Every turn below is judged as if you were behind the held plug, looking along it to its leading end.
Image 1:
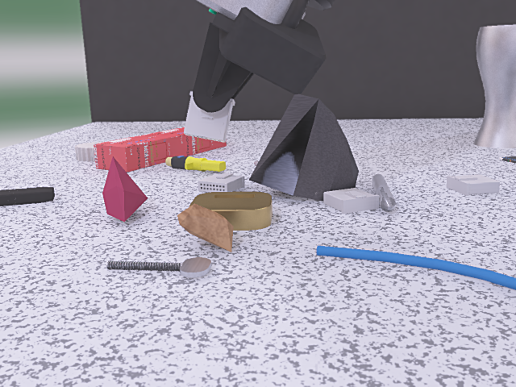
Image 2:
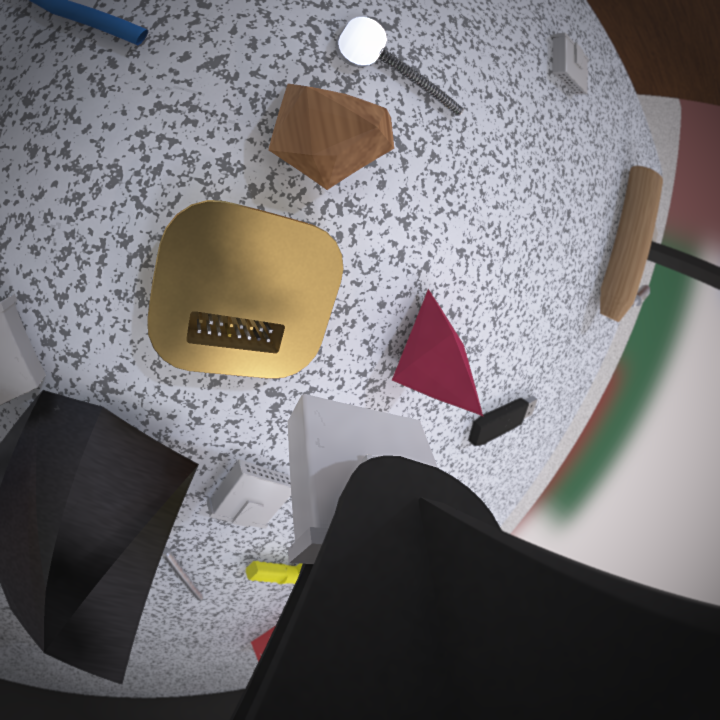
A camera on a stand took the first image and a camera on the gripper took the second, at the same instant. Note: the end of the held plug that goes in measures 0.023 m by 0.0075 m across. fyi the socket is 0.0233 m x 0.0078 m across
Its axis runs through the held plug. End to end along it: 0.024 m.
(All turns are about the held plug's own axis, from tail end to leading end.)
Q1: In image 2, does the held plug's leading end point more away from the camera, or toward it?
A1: away
